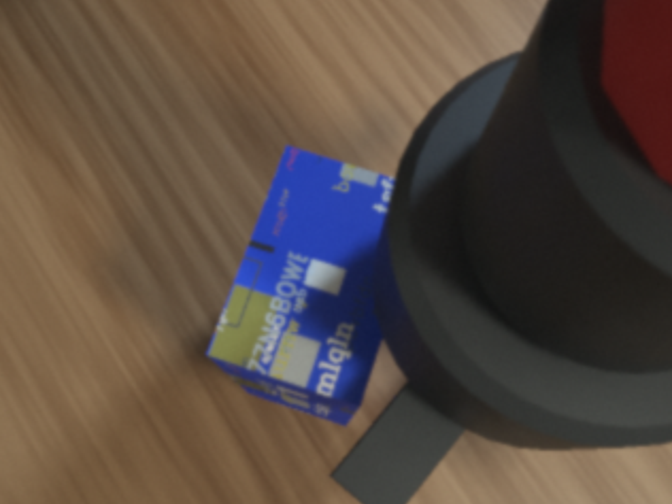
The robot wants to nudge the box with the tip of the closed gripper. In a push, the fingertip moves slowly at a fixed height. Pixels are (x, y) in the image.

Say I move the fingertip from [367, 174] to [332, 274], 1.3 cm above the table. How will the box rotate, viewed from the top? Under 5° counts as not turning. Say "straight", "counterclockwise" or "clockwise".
straight
